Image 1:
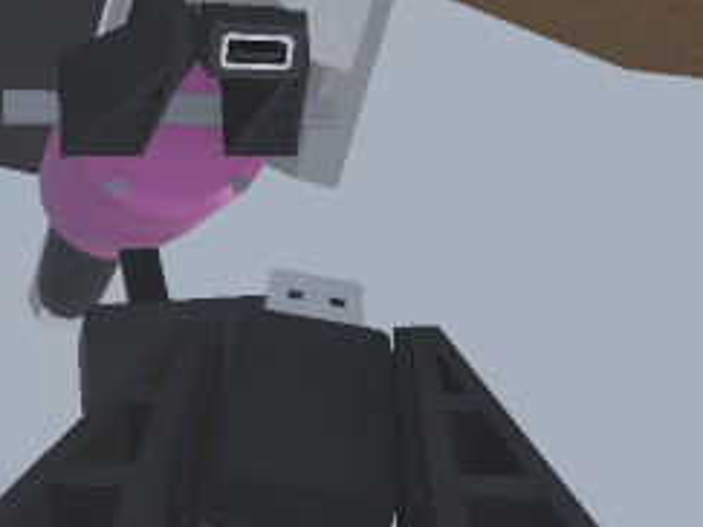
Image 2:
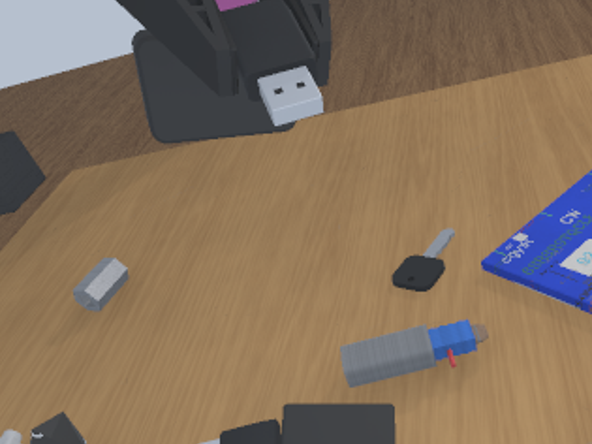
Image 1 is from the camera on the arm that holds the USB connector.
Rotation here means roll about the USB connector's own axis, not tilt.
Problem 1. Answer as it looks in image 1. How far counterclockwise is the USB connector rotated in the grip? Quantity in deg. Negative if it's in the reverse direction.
-10.6

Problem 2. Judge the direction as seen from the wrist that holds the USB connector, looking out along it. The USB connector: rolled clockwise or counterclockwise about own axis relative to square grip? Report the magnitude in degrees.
10.6 degrees clockwise

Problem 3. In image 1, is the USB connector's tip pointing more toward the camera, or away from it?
away

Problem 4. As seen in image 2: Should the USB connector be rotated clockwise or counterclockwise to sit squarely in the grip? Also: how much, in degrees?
10.6 degrees clockwise

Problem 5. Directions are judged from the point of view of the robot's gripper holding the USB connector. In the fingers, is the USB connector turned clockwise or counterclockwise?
clockwise
